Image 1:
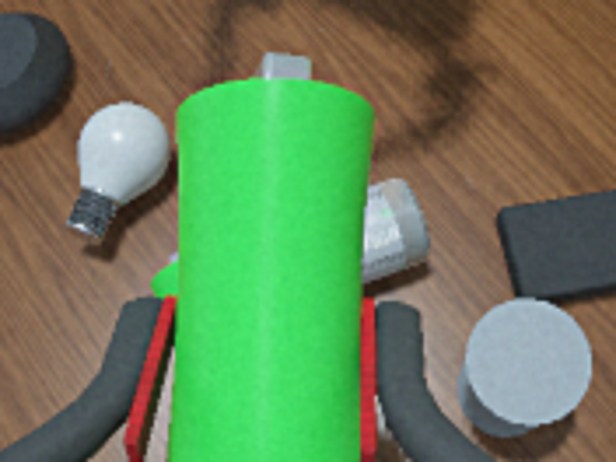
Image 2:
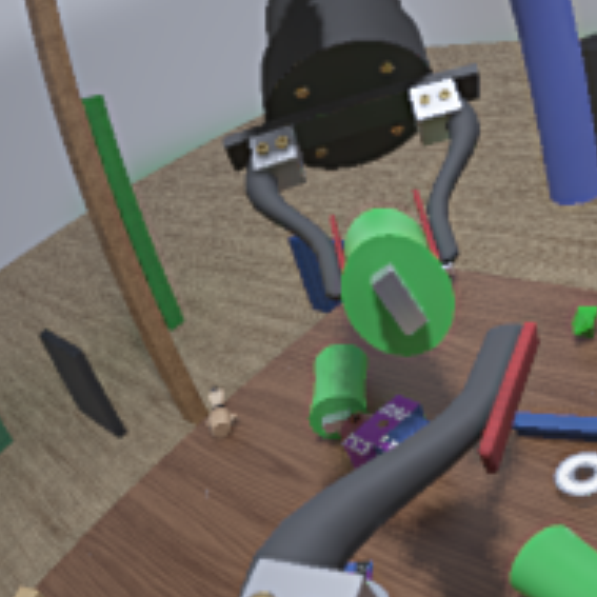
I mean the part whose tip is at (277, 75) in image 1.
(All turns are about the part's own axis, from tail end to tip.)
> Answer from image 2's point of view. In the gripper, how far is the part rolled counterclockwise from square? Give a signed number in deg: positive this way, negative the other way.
+17
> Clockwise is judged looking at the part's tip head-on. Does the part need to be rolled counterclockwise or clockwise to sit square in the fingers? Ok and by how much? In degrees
17° clockwise
